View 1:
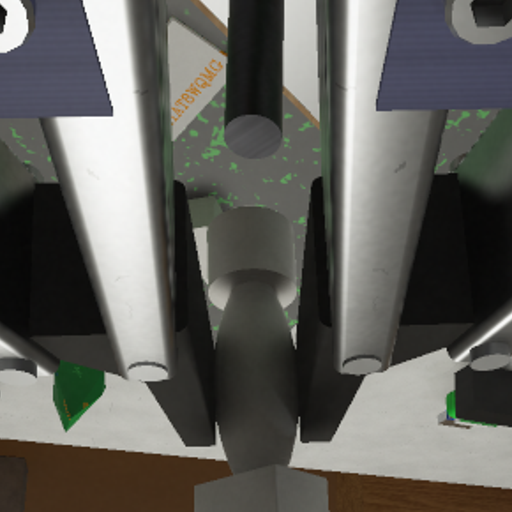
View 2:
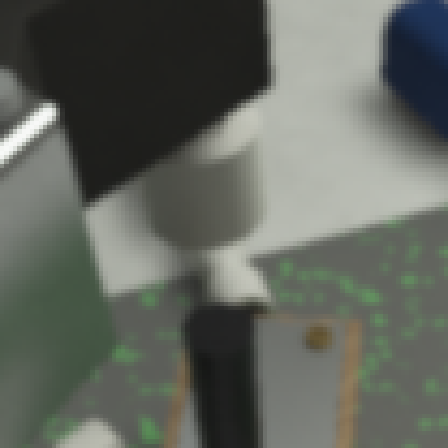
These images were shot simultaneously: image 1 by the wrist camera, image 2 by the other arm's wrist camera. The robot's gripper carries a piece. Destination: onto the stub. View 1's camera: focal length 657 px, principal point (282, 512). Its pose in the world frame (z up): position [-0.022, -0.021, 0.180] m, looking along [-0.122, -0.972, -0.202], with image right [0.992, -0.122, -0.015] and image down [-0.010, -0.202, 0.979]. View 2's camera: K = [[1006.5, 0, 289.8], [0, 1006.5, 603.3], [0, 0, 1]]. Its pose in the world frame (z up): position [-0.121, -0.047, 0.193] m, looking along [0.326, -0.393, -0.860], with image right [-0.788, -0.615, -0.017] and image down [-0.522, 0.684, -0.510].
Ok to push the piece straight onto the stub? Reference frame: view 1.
No. Swing the piece's tail end 3° left, pivoting on its leading end. Then slide it straight on.
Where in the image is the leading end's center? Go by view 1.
(250, 233)
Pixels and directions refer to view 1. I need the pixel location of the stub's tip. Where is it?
(252, 137)
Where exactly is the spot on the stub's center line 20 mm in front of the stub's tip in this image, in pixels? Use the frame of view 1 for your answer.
(250, 231)
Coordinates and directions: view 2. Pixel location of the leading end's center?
(207, 212)
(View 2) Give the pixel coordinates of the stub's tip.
(218, 328)
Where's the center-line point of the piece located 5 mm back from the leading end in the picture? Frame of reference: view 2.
(202, 178)
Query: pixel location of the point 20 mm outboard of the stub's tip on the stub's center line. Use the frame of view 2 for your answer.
(206, 214)
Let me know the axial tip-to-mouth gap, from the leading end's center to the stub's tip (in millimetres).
20.3 mm
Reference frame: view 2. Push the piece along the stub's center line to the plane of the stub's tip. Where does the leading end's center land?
(219, 327)
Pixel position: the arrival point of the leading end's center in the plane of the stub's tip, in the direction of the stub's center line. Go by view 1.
(252, 138)
